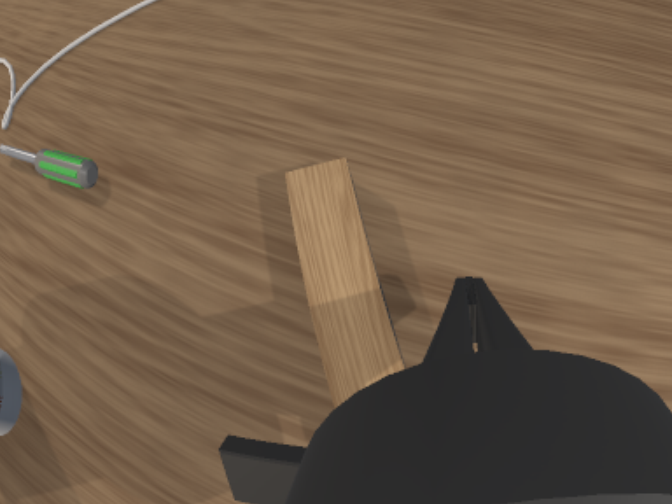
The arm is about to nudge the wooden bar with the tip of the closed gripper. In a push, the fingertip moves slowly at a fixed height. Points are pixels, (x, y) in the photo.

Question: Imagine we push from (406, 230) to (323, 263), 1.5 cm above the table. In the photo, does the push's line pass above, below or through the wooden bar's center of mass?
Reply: Above it

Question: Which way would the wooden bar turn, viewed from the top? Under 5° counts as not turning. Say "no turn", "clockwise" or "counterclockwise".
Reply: counterclockwise
